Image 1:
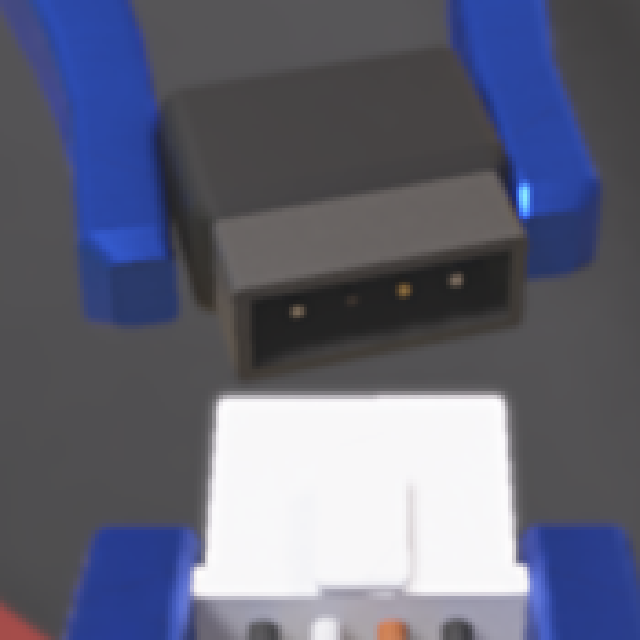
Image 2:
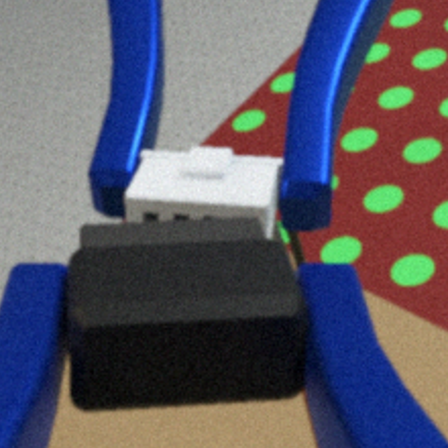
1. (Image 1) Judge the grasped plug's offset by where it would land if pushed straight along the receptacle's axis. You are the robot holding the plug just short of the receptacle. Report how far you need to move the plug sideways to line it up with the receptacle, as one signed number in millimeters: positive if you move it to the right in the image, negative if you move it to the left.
+4.5 mm
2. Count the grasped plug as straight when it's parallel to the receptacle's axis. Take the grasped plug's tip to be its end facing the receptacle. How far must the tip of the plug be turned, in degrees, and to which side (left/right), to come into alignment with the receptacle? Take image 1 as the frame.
14.9 degrees, left
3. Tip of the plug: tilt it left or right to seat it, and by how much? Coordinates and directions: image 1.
Left by 14.9°
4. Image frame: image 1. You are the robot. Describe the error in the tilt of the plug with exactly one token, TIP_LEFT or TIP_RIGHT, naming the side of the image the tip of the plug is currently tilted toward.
TIP_RIGHT
